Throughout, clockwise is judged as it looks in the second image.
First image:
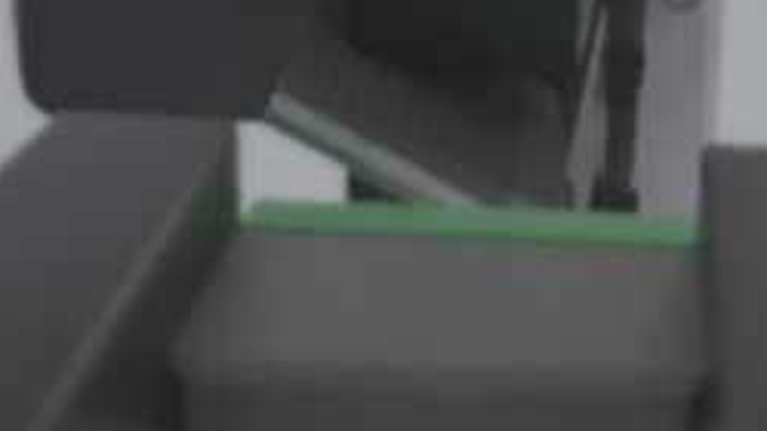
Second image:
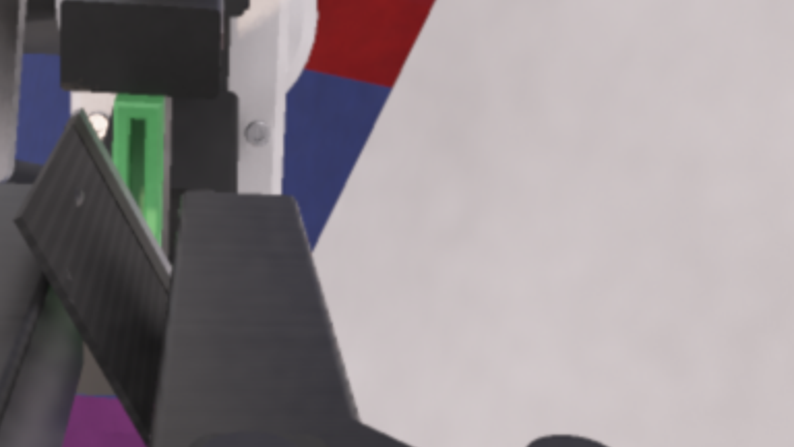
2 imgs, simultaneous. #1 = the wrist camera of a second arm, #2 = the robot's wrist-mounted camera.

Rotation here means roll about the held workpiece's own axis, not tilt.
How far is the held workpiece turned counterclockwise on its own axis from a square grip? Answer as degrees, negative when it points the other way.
29

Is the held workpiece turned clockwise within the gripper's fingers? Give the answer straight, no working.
no

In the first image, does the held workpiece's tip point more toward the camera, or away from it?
toward

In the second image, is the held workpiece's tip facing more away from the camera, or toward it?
away
